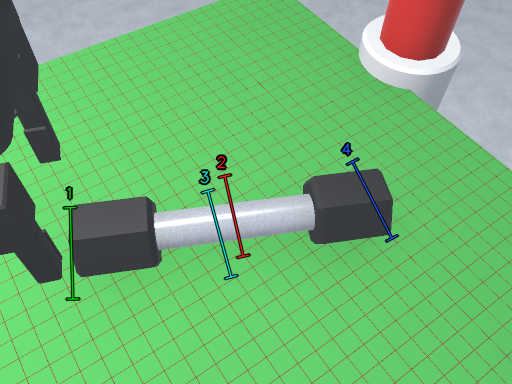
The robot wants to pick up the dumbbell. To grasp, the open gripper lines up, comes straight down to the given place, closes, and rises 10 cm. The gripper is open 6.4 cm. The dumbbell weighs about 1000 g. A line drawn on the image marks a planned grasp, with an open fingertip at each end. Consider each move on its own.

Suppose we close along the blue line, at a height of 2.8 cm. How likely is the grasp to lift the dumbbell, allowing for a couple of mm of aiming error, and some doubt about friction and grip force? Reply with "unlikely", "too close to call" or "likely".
unlikely

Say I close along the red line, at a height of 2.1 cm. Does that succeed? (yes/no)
yes
